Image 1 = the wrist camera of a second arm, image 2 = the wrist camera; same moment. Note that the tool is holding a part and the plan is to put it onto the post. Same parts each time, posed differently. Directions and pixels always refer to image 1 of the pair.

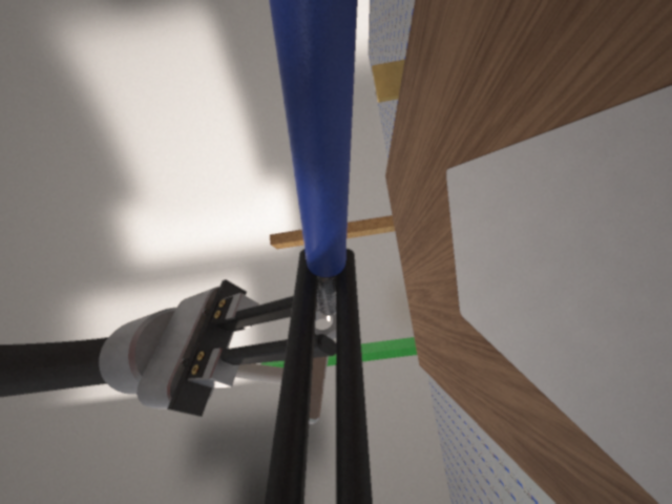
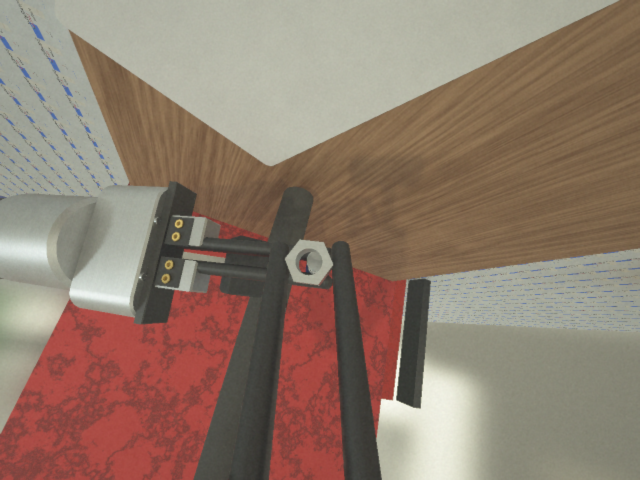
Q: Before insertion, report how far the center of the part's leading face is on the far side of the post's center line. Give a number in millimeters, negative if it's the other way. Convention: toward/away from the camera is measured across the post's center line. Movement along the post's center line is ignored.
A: -2
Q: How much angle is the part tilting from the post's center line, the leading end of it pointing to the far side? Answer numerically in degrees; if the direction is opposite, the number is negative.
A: +5

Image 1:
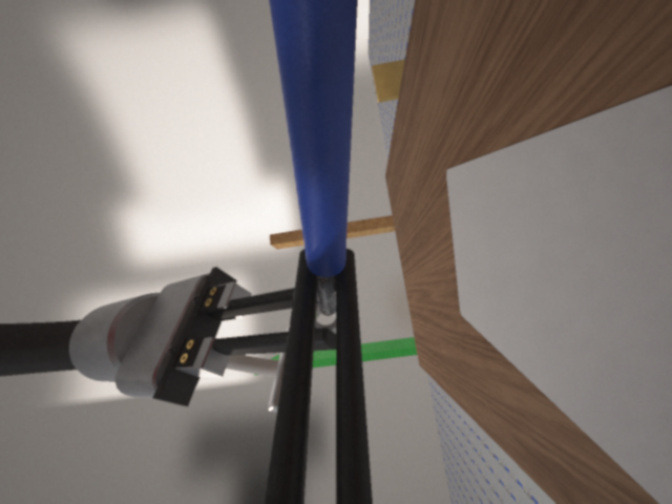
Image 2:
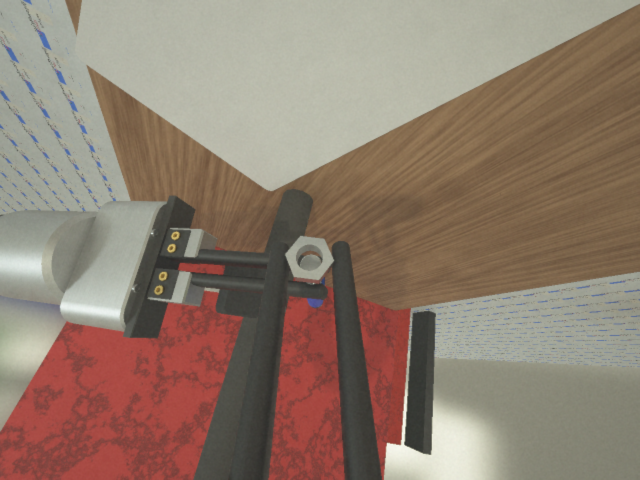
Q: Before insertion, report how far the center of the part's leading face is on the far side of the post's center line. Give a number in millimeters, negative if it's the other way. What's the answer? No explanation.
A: 0
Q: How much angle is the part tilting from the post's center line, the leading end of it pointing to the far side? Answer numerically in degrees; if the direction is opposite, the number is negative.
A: 0
